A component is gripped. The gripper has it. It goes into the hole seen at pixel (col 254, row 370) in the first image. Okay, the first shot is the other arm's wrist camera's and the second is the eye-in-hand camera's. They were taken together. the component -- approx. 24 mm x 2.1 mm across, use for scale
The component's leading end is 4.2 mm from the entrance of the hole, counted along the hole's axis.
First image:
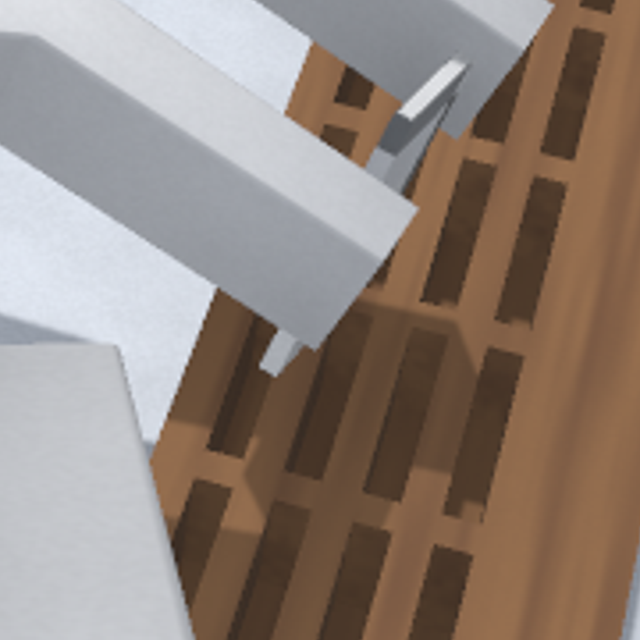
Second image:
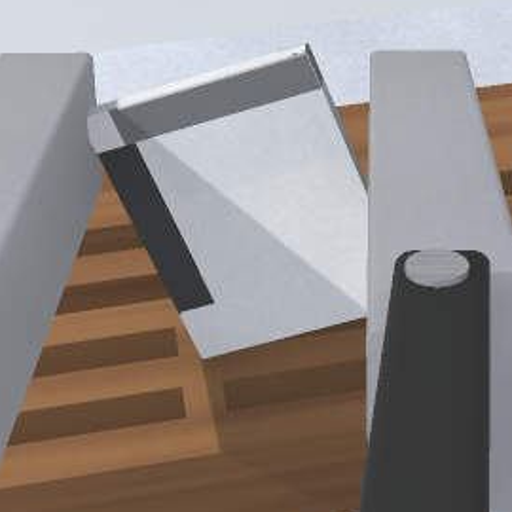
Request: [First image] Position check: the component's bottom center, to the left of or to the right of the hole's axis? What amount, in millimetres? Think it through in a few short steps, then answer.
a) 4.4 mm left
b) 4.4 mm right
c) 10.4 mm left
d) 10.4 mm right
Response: Bottom at (303, 332), hole at (254, 370)
Gap along the axis ≈ 4.2 mm
Pushed straight in, it lands at (297, 360)
Its miss has a component of 40.9 px to the right
Scale that way ≈ 9.36 px/mm
Offset = 40.9 / 9.36 = 4.4 mm
=> b
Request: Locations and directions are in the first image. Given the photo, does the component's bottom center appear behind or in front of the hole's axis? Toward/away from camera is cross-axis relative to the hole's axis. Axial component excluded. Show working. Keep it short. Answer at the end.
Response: The first image: bottom at (303, 332), hole at (254, 370)
The second image: bottom at (307, 326), hole at (345, 376)
Let g be the gap along the axis, d the offset away from the first image's camera, and s the offset to the right in the first image
s ≈ 4.4 mm
In the first image it looks 4.9 mm out along the axis: 0.71 g + 0.7 d - 0.01 s = 4.9
In the second image it looks -3.9 mm across the axis (right is positive): -0.97 d - 0.26 s = -3.9
Solving: g = 4.2 mm, d = 2.8 mm
=> behind
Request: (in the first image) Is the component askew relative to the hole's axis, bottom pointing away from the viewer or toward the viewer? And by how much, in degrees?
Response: toward, 16°
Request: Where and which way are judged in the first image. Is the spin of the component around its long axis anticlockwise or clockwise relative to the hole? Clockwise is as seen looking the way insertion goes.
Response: clockwise
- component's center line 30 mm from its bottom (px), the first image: (428, 99)
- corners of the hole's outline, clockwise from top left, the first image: (264, 287), (300, 297), (243, 459), (205, 449)
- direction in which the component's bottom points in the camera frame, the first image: [-0.36, 0.79, 0.49]
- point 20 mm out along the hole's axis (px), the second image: (341, 246)
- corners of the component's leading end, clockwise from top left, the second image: (205, 347), (414, 292), (414, 305), (202, 360)
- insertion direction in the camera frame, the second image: [0.01, 0.78, 0.62]
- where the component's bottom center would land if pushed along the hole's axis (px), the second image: (309, 352)
